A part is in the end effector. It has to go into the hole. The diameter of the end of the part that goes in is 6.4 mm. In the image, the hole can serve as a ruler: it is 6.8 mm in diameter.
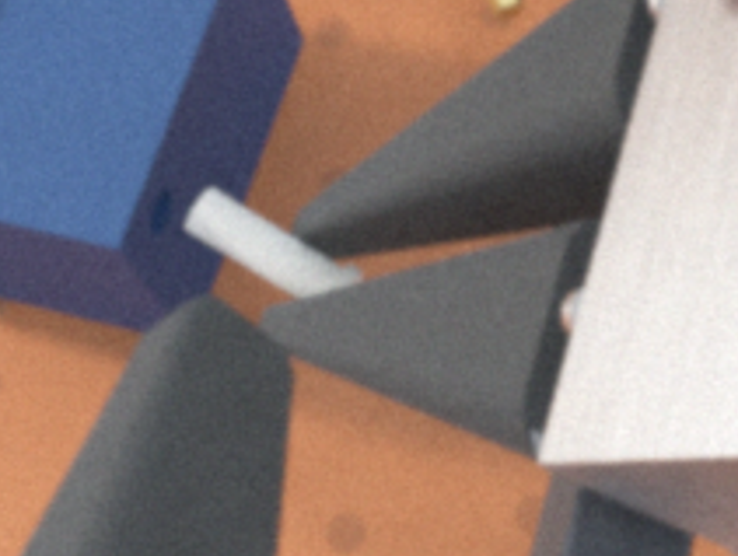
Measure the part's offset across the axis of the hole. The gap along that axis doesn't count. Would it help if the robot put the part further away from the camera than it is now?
Yes
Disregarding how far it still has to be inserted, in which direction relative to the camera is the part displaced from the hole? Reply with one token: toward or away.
toward
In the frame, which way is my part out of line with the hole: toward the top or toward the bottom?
top
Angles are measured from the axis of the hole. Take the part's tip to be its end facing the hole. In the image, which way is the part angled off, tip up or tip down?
Tip up
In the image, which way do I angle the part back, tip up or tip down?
Tip down
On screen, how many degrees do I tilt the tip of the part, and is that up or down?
18°, down
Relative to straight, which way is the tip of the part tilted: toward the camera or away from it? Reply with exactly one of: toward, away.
toward
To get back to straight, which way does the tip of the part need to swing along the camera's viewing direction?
Away from the camera
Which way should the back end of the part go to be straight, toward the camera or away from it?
Toward the camera, by 7°.
